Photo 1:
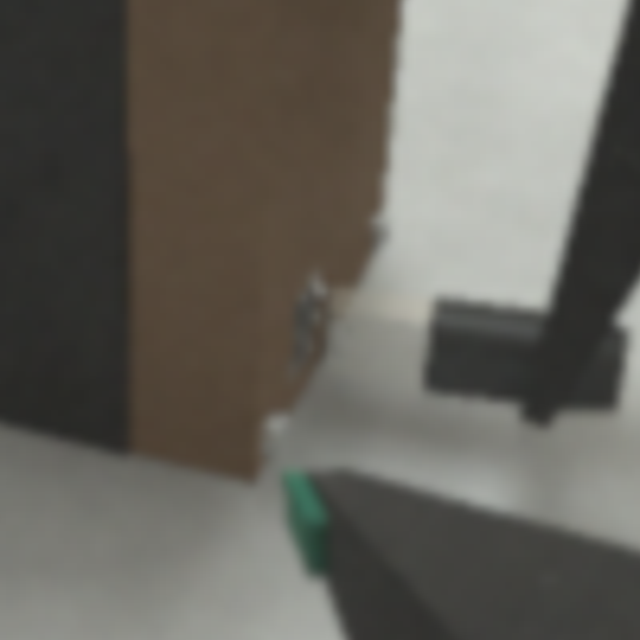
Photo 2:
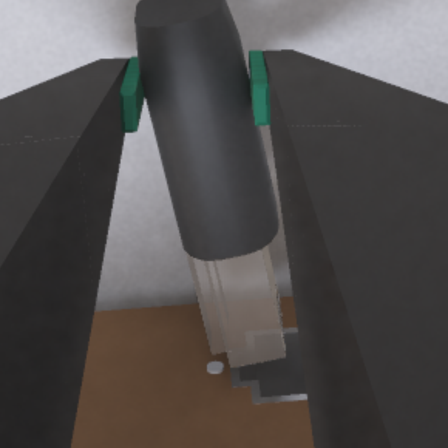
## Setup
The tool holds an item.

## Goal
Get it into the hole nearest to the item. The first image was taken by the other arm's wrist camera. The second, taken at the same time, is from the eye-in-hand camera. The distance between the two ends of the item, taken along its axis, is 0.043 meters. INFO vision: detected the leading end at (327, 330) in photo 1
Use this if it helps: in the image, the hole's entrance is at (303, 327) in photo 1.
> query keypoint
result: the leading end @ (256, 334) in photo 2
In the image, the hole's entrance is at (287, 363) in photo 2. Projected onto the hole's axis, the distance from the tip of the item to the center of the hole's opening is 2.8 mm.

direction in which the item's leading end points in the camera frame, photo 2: [0.19, 0.92, 0.33]
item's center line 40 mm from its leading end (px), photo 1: (599, 366)
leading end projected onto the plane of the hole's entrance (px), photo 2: (257, 354)
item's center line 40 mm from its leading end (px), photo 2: (185, 32)
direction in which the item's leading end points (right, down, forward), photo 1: [-0.98, -0.14, 0.15]
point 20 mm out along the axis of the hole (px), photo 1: (435, 358)

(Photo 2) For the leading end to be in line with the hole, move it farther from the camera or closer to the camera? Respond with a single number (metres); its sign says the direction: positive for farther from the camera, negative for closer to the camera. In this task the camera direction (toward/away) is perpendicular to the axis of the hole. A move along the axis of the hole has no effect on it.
-0.0020

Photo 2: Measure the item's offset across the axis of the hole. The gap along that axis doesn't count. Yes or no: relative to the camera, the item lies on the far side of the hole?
Yes
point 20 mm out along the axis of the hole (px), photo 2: (281, 215)

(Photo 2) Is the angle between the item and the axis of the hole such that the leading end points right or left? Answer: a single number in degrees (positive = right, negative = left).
8.9

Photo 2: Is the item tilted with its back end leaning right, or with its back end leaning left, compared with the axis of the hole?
left

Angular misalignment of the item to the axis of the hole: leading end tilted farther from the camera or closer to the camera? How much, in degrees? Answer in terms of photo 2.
farther, 0.4°
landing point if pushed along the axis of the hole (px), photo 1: (309, 326)
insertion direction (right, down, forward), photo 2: [0.04, 0.94, 0.33]

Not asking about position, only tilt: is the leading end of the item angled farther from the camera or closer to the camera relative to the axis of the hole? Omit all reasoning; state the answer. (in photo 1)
closer

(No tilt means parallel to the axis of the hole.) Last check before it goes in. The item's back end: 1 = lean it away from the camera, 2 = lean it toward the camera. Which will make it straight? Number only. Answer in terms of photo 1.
2

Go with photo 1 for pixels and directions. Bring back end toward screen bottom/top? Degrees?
Toward screen bottom, 5.4°
